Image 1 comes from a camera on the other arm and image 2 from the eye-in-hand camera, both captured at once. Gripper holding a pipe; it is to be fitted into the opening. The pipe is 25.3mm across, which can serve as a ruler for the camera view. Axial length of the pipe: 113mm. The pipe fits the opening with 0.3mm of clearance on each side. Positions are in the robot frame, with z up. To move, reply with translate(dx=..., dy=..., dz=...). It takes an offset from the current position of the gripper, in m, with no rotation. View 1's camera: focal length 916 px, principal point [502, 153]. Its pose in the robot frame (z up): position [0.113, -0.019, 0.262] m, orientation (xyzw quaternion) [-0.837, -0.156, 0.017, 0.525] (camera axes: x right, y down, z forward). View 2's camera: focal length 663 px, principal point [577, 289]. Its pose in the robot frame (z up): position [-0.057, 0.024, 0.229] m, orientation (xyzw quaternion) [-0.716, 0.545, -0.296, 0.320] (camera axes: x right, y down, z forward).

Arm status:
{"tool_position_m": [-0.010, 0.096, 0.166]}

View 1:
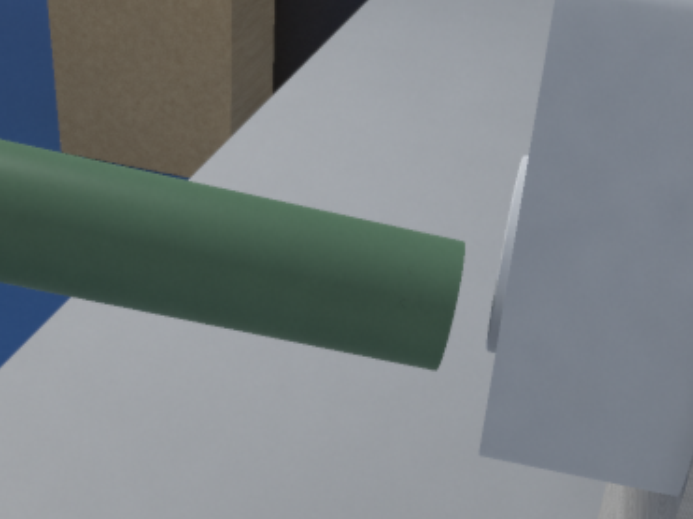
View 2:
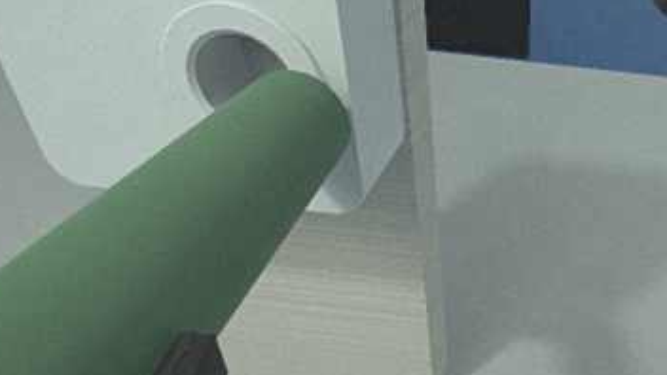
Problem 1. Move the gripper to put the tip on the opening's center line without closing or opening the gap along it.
translate(dx=-0.002, dy=0.016, dz=0.004)
